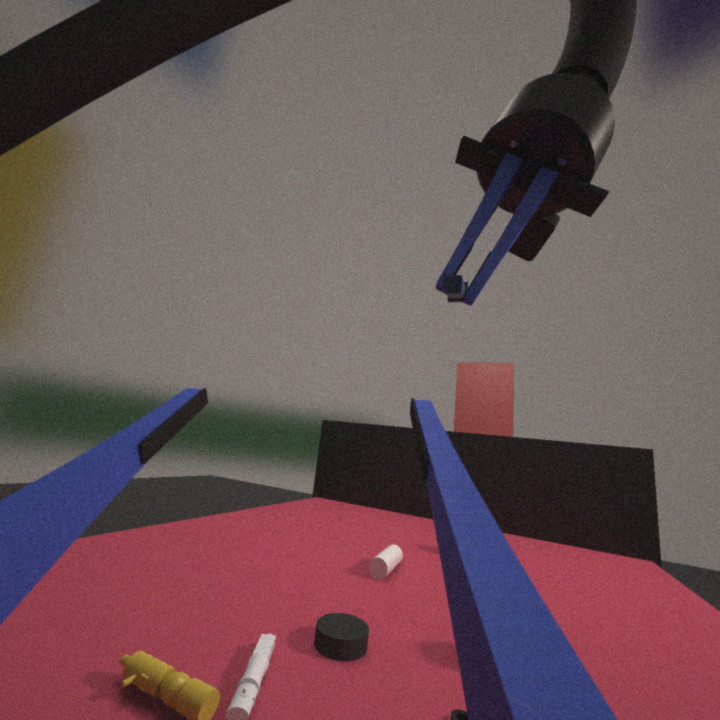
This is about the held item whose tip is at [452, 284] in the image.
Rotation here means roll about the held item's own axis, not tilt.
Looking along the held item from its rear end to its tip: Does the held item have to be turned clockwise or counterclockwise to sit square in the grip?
counterclockwise
